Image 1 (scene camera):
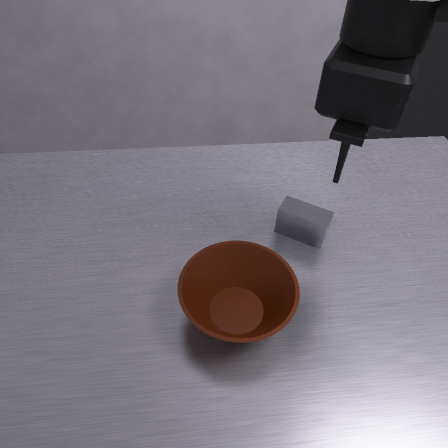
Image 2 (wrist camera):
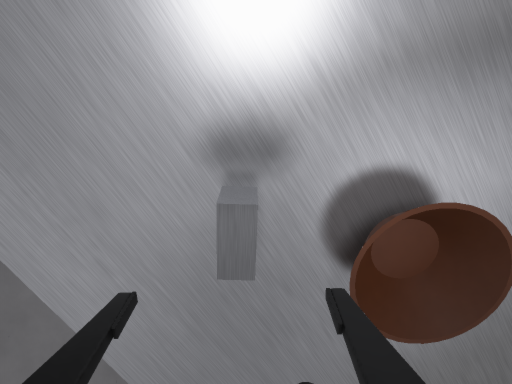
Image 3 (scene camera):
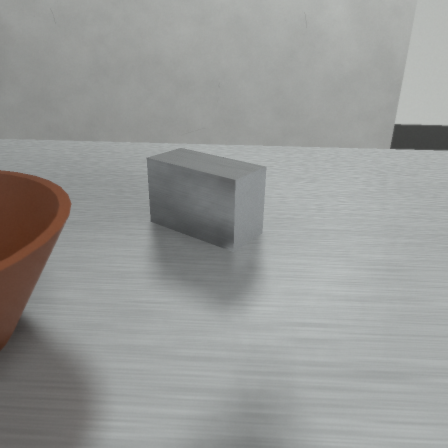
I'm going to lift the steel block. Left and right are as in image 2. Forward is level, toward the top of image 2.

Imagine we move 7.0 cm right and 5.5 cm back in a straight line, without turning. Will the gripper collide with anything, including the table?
No.
